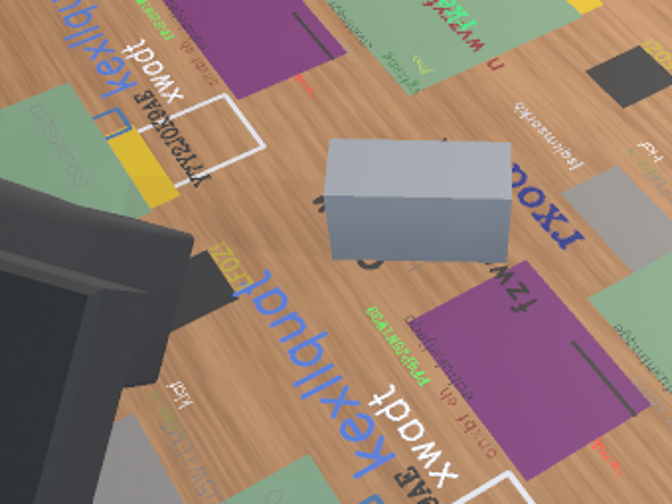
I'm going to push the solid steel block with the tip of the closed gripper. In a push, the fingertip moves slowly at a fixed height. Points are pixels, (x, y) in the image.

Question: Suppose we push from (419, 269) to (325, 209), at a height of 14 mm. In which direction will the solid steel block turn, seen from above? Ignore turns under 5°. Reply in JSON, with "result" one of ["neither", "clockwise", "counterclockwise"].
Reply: {"result": "clockwise"}
